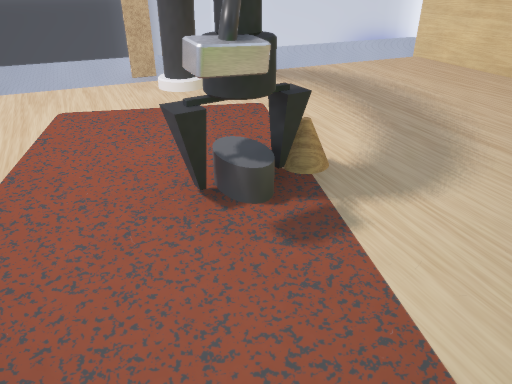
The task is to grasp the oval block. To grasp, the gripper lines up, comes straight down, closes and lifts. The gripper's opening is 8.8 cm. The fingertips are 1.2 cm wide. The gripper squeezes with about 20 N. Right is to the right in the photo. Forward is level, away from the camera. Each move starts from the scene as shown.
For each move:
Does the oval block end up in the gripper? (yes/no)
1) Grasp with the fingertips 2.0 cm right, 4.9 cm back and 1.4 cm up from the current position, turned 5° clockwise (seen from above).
no
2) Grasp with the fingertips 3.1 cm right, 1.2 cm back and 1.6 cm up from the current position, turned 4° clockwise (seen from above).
no
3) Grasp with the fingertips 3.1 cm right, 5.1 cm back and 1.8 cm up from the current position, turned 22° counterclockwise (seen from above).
no
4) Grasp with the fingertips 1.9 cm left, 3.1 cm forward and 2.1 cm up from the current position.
no
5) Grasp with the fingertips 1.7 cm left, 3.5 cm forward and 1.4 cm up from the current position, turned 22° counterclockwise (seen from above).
no
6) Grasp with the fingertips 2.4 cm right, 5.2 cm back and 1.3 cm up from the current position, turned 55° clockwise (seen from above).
no
